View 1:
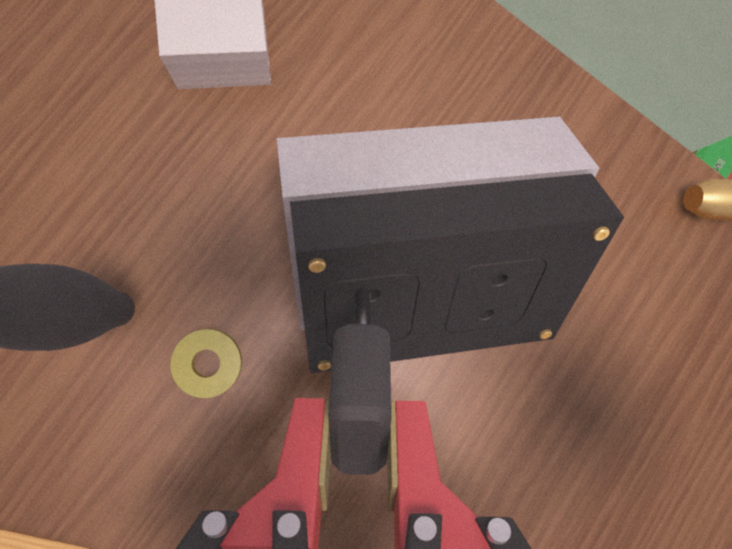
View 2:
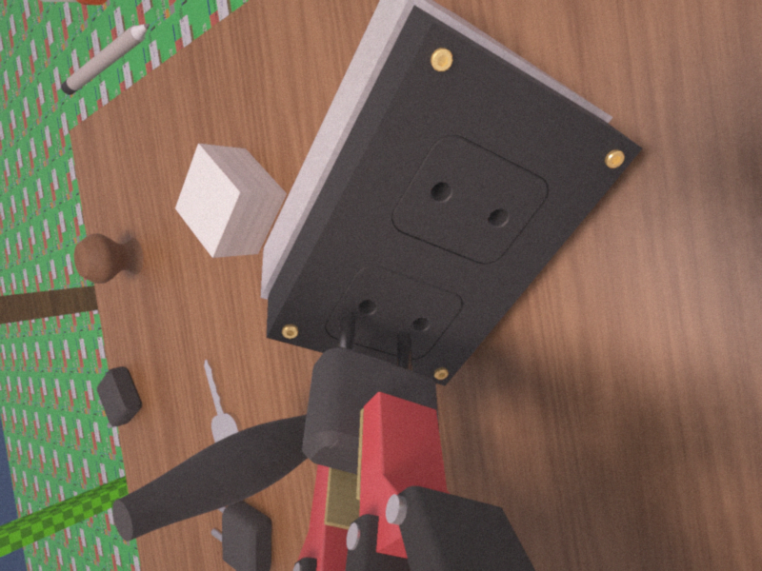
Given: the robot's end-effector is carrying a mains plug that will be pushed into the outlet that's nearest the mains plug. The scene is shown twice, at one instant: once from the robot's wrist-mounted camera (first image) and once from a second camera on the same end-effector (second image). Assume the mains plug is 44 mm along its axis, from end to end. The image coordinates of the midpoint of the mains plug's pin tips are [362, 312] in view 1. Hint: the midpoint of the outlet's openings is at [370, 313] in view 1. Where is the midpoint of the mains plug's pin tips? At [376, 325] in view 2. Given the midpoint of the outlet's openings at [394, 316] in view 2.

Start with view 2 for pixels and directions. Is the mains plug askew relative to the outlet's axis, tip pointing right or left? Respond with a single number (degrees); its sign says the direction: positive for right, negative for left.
+10.3

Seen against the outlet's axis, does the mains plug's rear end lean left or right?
Left

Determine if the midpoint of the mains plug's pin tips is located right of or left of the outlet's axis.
Left

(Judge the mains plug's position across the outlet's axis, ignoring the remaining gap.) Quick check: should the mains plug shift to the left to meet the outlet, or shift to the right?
It should shift to the right.

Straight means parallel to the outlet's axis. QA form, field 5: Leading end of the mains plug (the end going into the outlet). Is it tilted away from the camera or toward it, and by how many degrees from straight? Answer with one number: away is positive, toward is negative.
-5.8°

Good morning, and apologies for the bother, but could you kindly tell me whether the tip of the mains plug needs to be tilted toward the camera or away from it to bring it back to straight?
Away

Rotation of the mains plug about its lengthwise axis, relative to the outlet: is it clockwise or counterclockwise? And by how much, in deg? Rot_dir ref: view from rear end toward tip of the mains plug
0.0°
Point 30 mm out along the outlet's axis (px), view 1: [389, 398]
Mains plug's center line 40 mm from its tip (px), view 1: [359, 433]
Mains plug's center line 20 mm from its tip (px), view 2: [375, 381]
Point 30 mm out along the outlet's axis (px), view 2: [414, 392]
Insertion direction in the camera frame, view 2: [-0.15, -0.60, 0.78]
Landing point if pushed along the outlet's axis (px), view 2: [375, 319]
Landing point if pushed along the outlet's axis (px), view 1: [361, 306]
